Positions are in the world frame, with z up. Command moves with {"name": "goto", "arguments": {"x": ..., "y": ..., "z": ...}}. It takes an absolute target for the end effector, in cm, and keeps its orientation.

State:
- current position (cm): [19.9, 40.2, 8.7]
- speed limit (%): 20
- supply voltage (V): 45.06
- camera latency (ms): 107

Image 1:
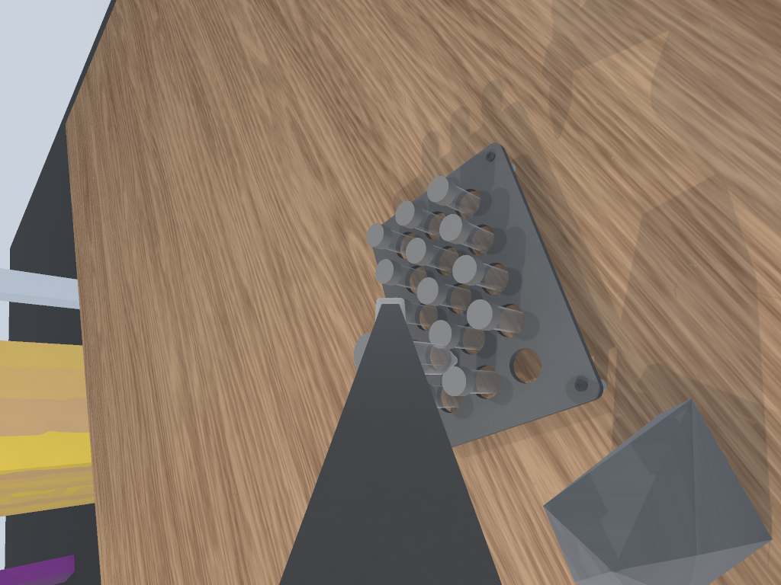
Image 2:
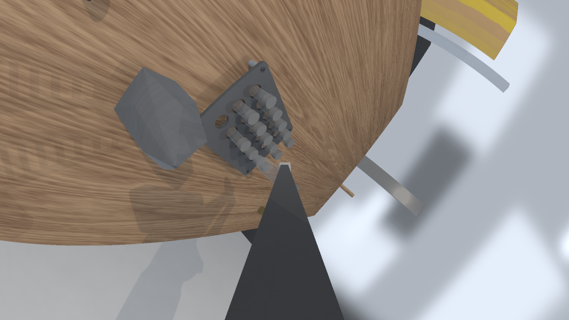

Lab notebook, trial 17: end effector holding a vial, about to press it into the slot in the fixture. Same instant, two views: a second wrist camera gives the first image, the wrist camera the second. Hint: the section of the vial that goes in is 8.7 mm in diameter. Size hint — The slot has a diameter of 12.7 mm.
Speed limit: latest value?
20%
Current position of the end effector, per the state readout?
[19.9, 40.2, 8.7]
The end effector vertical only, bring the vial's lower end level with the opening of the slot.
{"name": "goto", "arguments": {"x": 19.9, "y": 40.2, "z": 4.2}}
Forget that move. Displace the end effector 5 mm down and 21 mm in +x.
{"name": "goto", "arguments": {"x": 22.0, "y": 40.2, "z": 8.2}}
